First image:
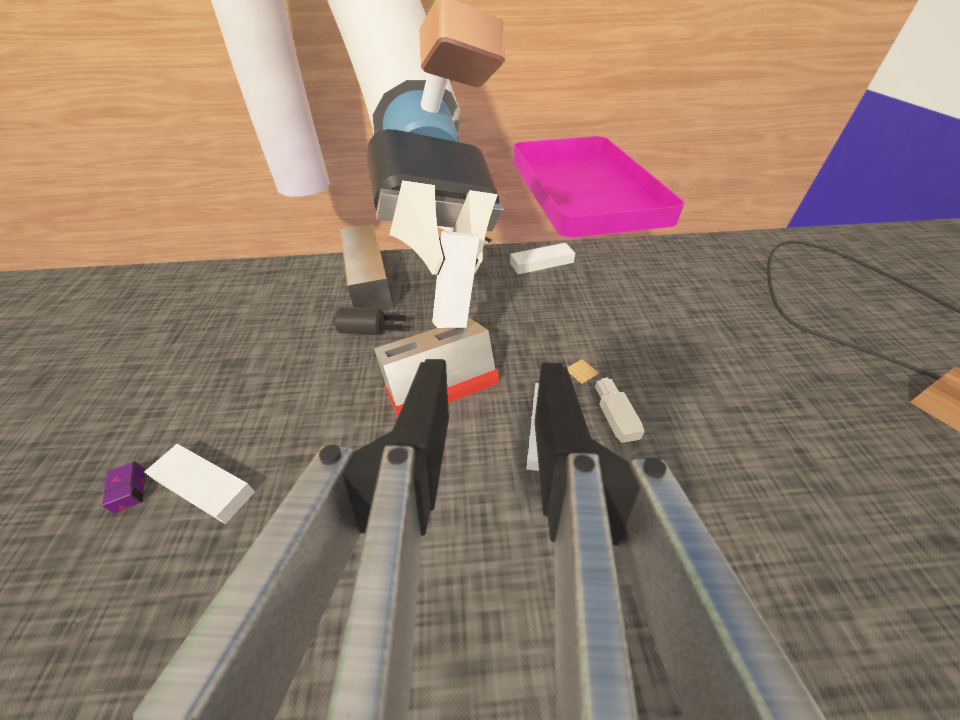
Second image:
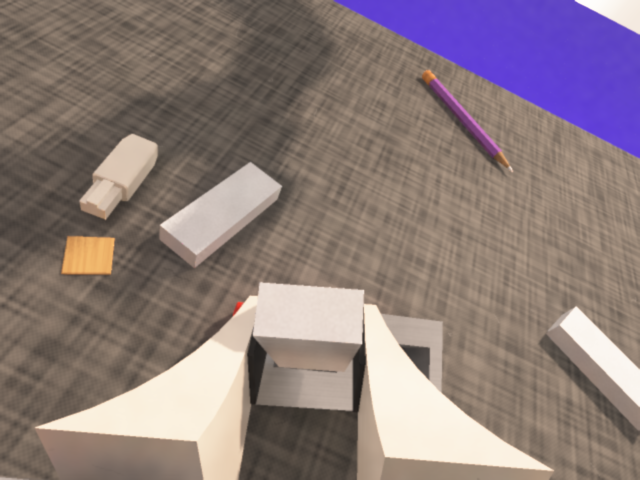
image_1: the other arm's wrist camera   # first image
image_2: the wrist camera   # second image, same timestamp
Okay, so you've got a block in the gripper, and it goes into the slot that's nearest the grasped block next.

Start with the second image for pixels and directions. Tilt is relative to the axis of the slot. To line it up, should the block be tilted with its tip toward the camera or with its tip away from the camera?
Tilt it 17° with its tip toward the camera.
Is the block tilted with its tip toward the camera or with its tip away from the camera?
It's tilted 17° with its tip away from the camera.
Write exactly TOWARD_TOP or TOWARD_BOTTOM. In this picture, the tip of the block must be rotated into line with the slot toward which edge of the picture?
TOWARD_TOP
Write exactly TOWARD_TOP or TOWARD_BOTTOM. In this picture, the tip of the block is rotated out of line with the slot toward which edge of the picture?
TOWARD_BOTTOM
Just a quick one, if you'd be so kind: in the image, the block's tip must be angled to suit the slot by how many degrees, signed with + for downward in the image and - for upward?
-7°
